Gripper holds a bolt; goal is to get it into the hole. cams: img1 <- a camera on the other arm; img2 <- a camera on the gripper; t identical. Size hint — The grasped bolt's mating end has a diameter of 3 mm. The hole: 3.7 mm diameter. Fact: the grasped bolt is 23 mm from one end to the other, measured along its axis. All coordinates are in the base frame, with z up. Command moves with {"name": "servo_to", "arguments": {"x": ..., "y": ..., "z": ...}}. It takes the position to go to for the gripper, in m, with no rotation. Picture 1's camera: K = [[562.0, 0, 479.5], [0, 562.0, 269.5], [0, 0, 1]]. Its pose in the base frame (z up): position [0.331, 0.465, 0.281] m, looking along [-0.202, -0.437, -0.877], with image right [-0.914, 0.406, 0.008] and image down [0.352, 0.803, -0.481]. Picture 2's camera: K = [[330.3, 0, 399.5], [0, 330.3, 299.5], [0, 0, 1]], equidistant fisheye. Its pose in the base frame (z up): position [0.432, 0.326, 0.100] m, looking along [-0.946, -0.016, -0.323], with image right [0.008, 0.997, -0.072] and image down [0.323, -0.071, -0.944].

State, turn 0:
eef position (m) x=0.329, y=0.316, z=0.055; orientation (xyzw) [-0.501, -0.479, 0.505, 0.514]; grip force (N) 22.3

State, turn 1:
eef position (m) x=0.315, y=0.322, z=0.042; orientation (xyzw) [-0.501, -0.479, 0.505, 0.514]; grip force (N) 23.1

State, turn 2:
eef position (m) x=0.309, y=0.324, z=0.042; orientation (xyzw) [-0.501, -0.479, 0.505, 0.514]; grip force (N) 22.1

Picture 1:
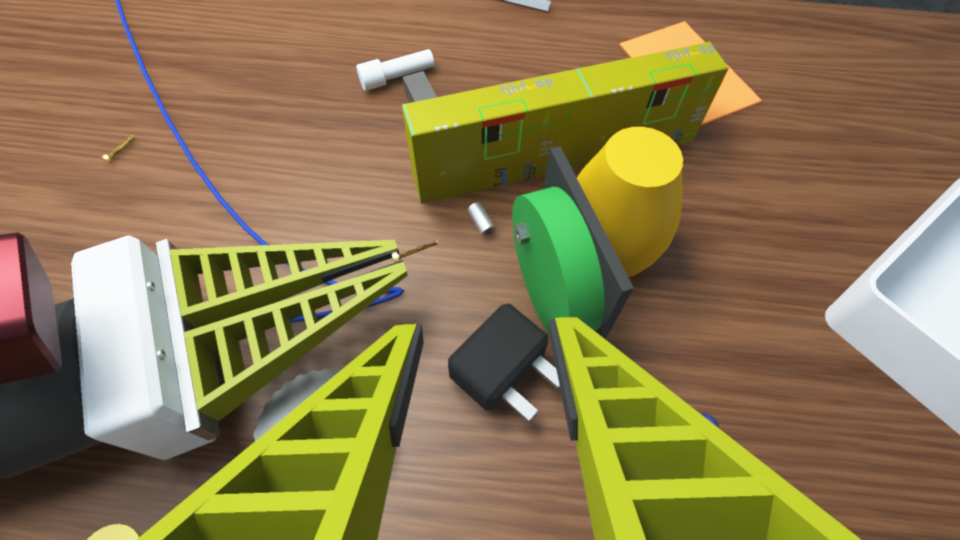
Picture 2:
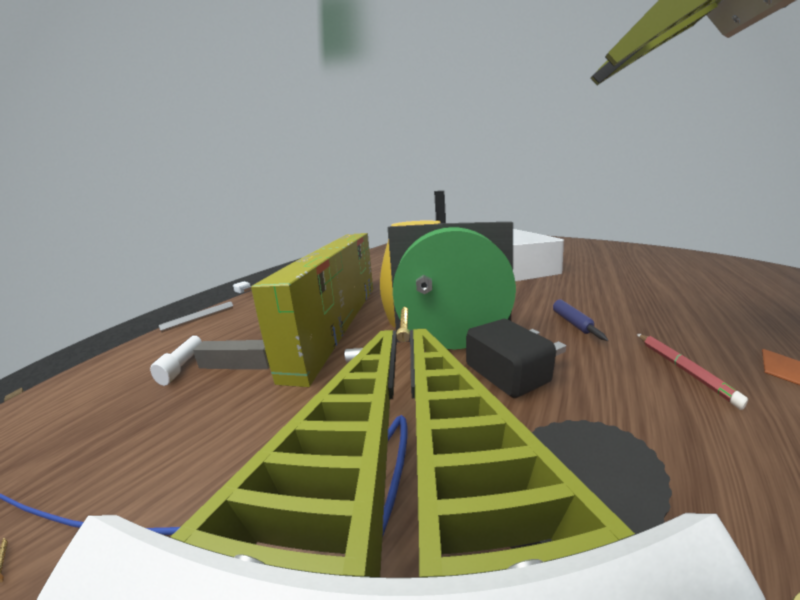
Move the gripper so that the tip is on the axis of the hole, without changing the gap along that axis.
{"name": "servo_to", "arguments": {"x": 0.310, "y": 0.332, "z": 0.042}}
